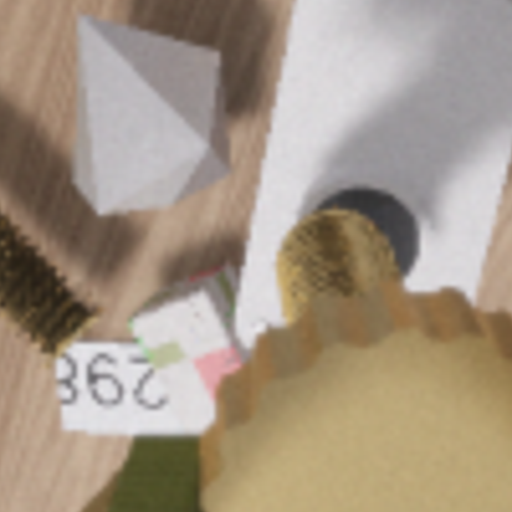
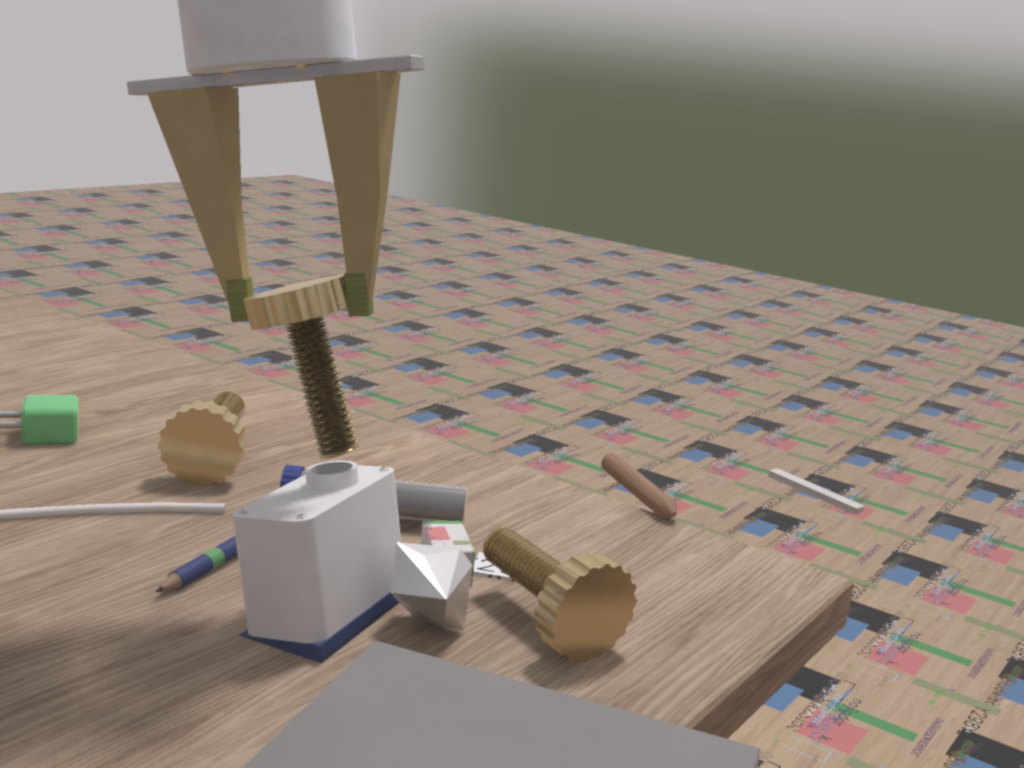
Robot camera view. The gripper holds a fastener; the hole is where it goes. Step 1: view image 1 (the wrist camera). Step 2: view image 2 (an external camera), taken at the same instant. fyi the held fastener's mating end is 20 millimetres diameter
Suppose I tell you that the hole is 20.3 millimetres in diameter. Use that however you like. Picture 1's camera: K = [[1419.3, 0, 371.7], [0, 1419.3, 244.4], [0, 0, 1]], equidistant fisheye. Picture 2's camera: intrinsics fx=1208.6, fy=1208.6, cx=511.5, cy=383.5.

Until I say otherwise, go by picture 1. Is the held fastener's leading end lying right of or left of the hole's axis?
Left

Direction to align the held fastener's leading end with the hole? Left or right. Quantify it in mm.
Right, 4.7 mm

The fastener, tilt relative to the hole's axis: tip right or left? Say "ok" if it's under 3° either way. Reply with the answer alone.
Left

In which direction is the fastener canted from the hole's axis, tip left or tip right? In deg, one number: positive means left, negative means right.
9

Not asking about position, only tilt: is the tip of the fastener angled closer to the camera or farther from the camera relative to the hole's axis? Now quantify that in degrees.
Farther, 1°
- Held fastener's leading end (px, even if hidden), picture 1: (332, 261)
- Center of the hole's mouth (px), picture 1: (362, 242)
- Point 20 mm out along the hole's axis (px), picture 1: (358, 288)
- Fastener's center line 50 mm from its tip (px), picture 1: (372, 399)
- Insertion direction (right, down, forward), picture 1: [0.02, -0.37, 0.93]
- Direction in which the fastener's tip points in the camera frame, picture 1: [-0.13, -0.36, 0.92]
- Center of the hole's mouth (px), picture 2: (331, 467)
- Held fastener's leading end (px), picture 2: (339, 452)
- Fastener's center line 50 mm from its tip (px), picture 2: (311, 348)
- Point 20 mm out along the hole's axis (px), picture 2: (326, 426)
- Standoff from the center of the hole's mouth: 7.3 mm
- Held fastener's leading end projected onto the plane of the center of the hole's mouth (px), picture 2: (341, 467)
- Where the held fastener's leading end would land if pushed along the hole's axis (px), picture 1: (334, 245)

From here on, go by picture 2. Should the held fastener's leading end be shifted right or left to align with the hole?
Left

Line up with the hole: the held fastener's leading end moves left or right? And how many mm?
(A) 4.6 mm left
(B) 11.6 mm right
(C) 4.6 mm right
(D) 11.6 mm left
A
